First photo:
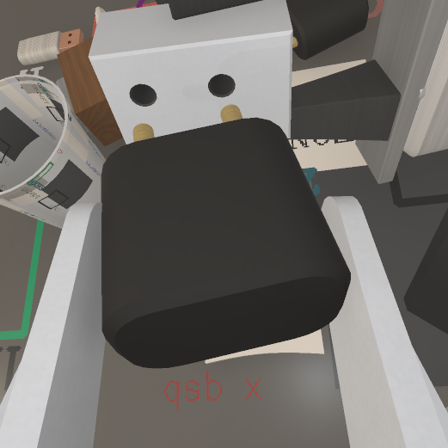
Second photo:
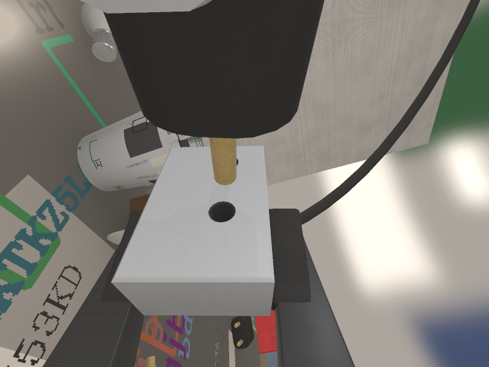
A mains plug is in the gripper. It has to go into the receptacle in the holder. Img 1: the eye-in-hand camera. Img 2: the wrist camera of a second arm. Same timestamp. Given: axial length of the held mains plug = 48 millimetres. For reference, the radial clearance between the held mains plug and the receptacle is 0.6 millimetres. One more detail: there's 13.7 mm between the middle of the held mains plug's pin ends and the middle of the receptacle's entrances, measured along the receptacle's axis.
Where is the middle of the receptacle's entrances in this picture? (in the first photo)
(182, 90)
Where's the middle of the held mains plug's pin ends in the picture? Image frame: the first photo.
(186, 121)
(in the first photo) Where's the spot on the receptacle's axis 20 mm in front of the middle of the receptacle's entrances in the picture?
(179, 150)
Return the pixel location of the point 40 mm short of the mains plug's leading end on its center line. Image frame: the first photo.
(222, 276)
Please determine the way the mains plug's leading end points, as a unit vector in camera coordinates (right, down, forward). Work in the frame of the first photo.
[-0.20, -0.76, 0.62]
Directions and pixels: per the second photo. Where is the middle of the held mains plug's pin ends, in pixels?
(228, 144)
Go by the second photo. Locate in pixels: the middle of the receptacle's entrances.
(225, 184)
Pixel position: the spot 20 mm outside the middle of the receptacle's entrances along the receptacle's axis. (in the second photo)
(216, 114)
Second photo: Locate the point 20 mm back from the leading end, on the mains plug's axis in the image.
(225, 46)
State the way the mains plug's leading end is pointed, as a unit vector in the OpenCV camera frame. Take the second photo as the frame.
[-0.03, 0.61, 0.79]
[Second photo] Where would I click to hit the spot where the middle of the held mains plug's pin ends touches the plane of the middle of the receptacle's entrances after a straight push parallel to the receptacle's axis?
(233, 188)
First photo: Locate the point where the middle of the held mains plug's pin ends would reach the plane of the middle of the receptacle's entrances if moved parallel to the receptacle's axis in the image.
(187, 81)
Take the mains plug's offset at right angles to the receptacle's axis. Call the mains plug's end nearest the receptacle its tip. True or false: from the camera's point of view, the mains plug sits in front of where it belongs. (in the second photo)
True
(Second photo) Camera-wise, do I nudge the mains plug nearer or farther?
farther
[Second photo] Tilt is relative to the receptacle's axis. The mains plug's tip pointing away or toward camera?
away
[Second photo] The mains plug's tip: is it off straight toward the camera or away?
Away, by 10.1°.
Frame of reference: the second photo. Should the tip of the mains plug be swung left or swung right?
It should be swung right.
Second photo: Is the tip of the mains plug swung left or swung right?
It's swung left.
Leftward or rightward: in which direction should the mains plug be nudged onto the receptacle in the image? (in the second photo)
Leftward
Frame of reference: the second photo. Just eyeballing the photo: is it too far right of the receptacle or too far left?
It's too far right.
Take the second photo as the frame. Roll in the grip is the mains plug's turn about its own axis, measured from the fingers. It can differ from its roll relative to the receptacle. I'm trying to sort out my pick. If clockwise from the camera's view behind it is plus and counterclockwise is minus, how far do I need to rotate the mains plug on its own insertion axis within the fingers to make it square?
6.4°
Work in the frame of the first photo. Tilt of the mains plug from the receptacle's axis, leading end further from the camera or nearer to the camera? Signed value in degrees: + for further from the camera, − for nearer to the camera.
5.7
